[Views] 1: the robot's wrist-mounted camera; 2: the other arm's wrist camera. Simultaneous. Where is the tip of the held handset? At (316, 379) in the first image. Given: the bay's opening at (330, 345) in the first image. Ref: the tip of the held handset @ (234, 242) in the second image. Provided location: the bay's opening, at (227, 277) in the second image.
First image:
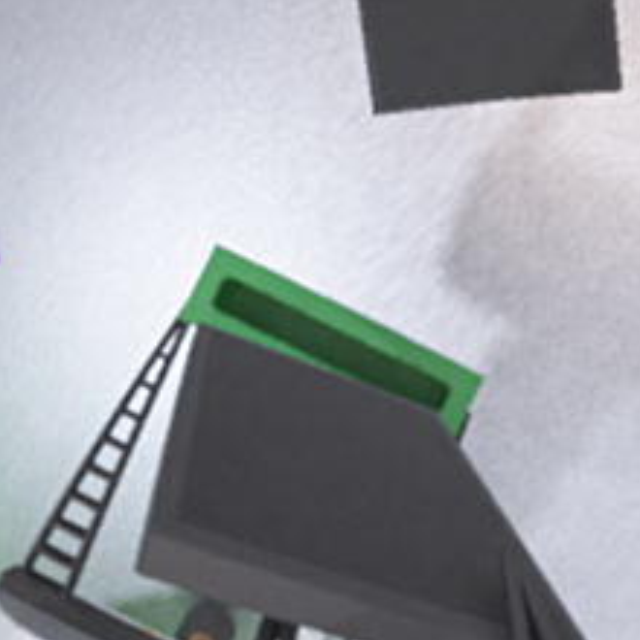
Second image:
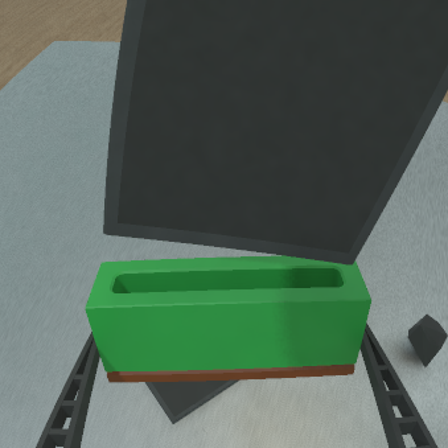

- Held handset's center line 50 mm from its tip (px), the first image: (332, 436)
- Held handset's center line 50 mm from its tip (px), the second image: (291, 69)
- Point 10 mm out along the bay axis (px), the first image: (327, 345)
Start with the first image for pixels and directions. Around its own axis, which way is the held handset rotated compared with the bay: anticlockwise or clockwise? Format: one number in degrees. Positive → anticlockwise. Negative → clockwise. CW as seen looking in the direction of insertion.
4
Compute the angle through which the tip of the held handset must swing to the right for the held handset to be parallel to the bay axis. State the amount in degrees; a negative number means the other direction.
9
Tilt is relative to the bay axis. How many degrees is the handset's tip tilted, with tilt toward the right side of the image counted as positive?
-9°
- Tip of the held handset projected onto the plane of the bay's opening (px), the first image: (322, 377)
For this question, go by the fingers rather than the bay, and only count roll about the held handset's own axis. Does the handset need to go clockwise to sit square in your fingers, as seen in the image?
No
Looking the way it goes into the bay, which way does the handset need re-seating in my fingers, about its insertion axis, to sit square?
Counterclockwise
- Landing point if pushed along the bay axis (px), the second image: (235, 296)
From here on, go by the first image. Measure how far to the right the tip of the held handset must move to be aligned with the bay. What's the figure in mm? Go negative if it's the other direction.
2.3
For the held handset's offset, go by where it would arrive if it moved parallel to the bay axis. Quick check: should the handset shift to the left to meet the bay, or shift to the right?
It should shift to the right.
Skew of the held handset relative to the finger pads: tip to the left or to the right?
Left
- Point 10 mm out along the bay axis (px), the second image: (226, 251)
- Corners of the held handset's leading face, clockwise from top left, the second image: (108, 221), (345, 252), (349, 265), (105, 235)
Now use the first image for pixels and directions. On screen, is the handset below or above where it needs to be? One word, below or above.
below
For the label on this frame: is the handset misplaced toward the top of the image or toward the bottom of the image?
Bottom
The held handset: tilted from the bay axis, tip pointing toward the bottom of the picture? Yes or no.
No
